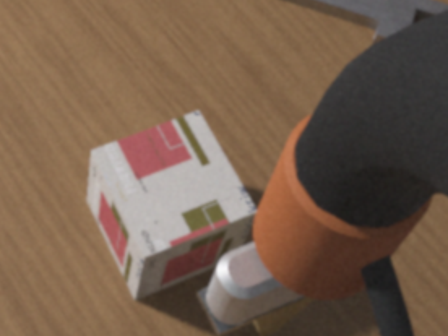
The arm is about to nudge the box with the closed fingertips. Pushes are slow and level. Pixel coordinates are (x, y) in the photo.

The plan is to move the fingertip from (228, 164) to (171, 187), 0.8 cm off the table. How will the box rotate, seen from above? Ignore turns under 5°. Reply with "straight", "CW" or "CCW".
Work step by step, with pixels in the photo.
In the photo, it goes mostly left.
The center of mass is at (166, 205). Projected to the push's height, it's at (162, 223).
The push's line passes above the center of mass.
Pushing left, above the center of mass, turns it counterclockwise.
Answer: CCW
